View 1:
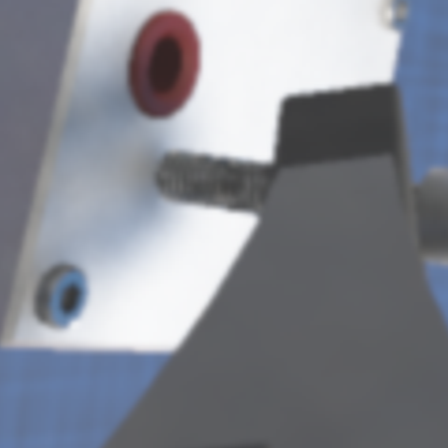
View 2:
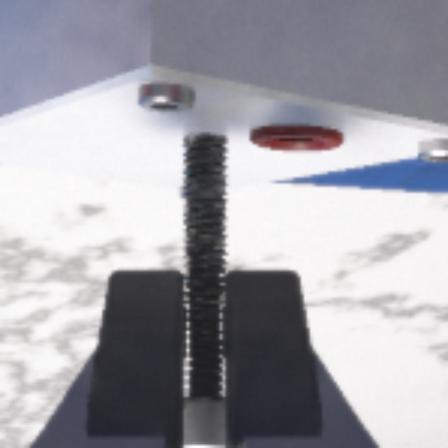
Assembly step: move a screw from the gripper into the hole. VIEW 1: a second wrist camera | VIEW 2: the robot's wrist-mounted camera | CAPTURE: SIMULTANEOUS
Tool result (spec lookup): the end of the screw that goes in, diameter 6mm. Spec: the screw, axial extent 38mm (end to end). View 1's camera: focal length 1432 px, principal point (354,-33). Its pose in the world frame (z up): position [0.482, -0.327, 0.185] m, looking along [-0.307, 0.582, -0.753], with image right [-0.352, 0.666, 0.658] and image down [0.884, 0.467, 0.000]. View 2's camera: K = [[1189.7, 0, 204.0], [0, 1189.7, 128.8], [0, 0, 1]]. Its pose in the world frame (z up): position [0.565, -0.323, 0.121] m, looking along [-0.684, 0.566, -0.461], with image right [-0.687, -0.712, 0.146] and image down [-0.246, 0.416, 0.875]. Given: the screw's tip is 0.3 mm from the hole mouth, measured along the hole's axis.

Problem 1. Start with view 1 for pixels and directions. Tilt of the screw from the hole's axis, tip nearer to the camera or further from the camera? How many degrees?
further, 1°

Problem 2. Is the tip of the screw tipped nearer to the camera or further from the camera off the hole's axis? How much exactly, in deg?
further, 1°

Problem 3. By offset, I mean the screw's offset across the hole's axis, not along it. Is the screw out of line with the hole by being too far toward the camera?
No

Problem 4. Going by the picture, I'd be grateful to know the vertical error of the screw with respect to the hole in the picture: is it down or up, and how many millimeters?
Down, 11.9 mm

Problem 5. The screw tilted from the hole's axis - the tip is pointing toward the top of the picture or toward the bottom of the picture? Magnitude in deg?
down, 2°

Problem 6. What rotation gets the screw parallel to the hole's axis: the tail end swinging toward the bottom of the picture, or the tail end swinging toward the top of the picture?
down

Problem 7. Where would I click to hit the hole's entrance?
(171,65)

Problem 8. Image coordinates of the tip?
(170,175)

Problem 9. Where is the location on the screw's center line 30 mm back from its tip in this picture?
(408,210)

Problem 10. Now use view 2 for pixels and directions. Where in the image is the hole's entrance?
(296,143)

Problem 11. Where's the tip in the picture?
(205,136)

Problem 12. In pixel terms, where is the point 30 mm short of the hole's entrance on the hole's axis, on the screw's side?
(289,379)

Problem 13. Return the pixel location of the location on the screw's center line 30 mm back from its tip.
(205,378)

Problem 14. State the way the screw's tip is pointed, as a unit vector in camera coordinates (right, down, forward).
[0.00, -0.98, 0.19]

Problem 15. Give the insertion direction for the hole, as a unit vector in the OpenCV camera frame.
[0.04, -0.98, 0.20]

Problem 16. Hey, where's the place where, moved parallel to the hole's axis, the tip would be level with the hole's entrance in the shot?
(205,134)

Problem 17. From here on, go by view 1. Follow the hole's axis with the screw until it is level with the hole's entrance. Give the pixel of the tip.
(168,174)

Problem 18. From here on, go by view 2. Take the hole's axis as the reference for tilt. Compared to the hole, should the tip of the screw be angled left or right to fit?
Right.
